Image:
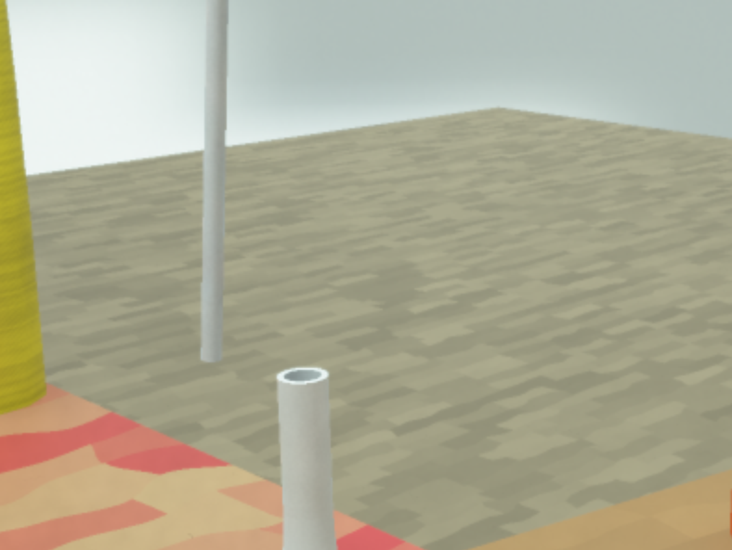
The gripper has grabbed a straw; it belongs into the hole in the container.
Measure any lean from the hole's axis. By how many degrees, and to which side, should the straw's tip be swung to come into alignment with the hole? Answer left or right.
3.8 degrees, right
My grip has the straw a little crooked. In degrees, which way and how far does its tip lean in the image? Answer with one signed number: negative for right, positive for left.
3.8°
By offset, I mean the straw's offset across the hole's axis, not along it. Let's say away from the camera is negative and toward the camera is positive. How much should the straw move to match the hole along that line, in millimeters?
+11 mm
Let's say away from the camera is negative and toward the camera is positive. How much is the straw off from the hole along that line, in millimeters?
-11 mm
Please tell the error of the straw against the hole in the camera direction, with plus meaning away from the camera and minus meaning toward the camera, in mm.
+11 mm
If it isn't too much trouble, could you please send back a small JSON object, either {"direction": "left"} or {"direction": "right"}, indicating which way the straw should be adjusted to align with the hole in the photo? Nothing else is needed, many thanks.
{"direction": "right"}
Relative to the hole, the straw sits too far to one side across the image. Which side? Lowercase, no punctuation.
left
